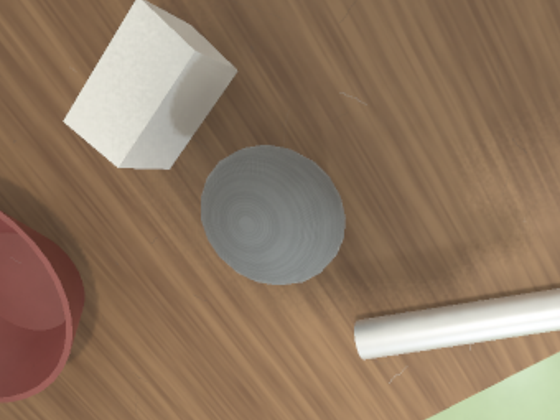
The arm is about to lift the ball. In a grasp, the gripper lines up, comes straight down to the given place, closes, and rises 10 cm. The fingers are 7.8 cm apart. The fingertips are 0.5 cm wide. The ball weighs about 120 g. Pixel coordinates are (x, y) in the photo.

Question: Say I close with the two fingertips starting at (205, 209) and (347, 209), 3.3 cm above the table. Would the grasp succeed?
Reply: Yes
